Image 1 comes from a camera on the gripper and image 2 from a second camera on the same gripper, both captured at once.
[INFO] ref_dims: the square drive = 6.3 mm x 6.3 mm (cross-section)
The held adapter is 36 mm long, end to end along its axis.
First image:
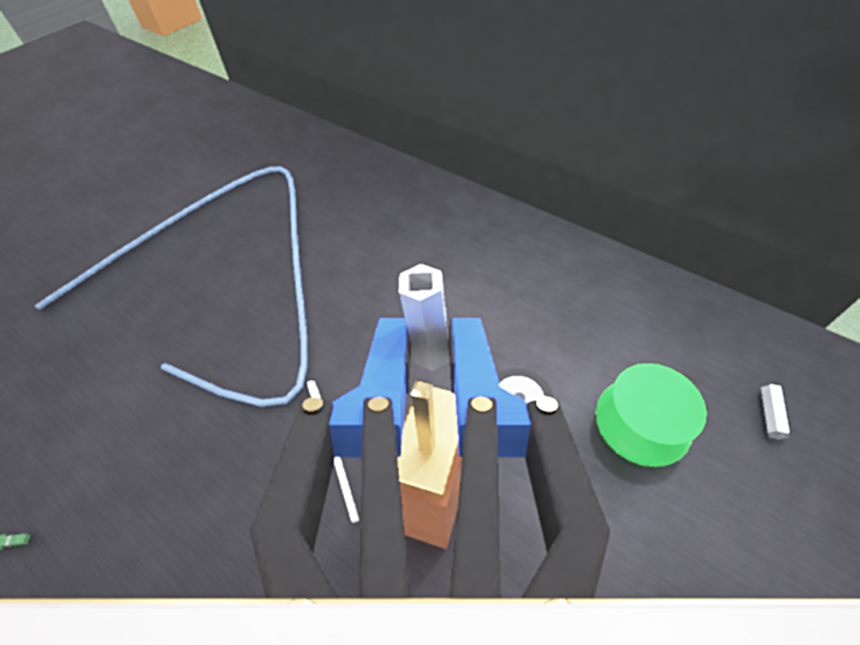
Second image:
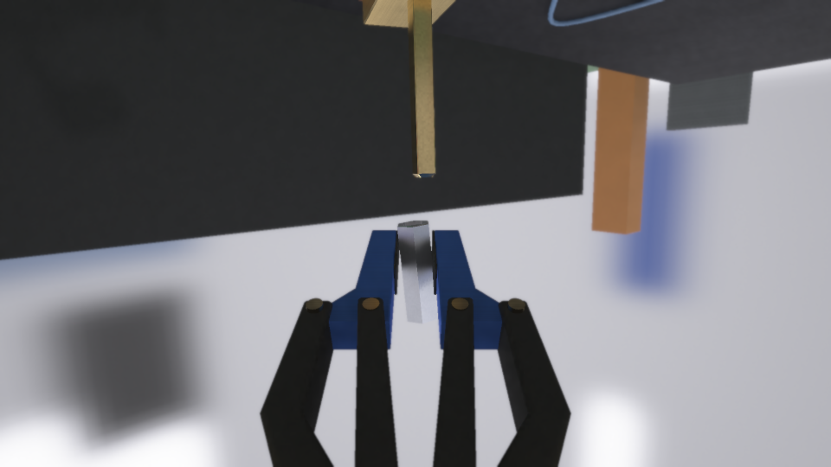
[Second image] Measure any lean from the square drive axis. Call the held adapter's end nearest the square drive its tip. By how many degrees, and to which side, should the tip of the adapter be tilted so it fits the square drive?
4° to the right
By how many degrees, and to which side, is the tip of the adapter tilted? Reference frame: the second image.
4° to the left
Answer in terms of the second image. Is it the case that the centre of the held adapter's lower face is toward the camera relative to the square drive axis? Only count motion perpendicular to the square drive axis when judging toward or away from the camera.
No
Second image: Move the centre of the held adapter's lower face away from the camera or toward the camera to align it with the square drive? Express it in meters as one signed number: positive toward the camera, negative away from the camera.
0.0031
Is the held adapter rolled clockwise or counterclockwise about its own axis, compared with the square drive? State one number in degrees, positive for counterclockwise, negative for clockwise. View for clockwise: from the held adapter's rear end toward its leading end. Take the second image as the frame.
18
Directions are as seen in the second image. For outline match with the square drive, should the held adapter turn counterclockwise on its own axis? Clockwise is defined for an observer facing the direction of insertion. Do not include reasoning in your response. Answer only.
No
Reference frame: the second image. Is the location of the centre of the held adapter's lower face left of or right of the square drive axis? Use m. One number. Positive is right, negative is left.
-0.0043
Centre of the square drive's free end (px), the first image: (421, 387)
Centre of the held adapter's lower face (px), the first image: (432, 354)
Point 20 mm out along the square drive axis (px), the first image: (419, 357)
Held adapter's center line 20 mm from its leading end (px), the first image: (426, 317)
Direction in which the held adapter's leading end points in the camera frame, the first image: [0.10, 0.60, 0.79]
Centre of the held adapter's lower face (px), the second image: (412, 223)
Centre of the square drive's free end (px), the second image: (423, 177)
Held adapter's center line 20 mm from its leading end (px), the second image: (418, 276)
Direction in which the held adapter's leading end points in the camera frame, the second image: [-0.10, -0.98, -0.19]
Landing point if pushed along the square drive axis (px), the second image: (411, 177)
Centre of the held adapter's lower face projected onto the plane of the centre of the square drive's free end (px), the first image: (433, 379)
